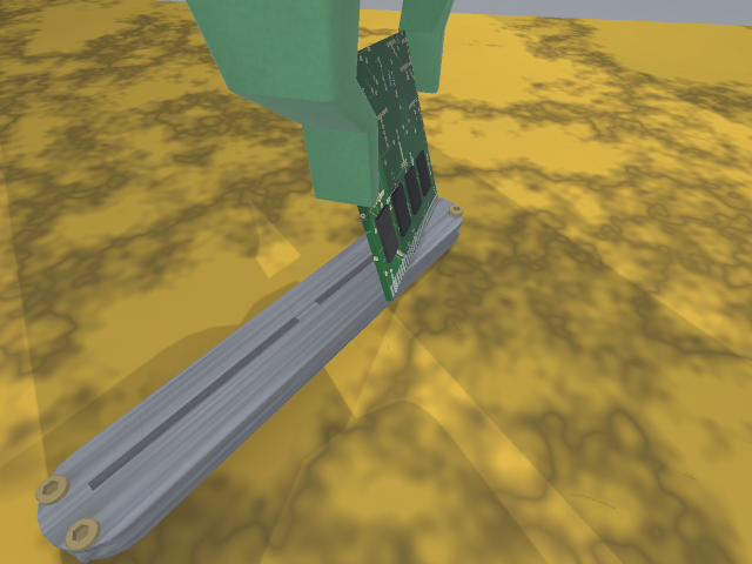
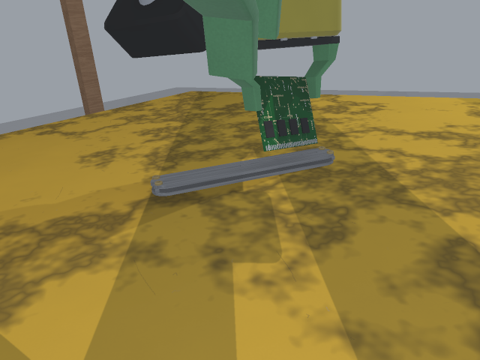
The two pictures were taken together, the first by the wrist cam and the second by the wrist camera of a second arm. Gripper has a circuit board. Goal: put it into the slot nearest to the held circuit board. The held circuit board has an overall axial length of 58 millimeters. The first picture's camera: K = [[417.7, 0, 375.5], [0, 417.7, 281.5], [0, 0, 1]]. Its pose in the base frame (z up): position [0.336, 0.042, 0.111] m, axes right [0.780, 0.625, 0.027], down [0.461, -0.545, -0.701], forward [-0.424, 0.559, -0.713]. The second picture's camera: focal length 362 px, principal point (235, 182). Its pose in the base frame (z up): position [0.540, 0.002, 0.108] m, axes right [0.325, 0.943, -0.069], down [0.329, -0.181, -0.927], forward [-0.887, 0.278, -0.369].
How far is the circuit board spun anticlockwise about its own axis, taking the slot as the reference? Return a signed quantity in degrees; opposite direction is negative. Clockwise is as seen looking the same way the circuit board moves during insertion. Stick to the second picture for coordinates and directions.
21.4

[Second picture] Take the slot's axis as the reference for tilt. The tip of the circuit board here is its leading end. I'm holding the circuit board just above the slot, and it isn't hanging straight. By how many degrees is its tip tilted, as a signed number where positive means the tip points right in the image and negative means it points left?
9.4°

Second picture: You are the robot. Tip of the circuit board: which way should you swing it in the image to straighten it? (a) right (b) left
b

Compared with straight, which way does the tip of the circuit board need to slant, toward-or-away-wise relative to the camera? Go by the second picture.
Away from the camera

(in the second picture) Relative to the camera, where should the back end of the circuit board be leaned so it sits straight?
Toward the camera

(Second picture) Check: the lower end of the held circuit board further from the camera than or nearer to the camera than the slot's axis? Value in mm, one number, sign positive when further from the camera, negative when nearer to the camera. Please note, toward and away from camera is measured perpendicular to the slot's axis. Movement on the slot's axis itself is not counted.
-14.1

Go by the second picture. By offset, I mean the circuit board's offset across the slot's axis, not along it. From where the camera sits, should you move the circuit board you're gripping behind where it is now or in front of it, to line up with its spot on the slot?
Behind
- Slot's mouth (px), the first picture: (378, 252)
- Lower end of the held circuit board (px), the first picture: (417, 242)
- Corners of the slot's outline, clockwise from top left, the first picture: (314, 300), (424, 212), (429, 214), (320, 304)
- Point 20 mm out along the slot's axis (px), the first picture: (380, 207)
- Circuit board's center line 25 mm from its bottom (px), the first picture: (399, 170)
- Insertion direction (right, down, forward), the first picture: [-0.03, 0.70, 0.71]
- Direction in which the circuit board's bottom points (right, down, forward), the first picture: [0.26, 0.82, 0.52]
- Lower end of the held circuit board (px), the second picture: (292, 147)
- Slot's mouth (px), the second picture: (284, 157)
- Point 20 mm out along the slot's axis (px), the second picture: (283, 135)
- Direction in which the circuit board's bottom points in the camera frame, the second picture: [0.18, 0.98, 0.03]
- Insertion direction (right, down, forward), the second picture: [0.07, 0.93, 0.37]
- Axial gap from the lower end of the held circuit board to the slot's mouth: 13.5 mm
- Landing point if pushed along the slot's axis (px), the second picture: (292, 162)
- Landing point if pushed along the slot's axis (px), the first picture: (413, 272)

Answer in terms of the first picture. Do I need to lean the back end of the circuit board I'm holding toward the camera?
Yes.

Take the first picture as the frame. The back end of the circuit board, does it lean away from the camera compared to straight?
Yes
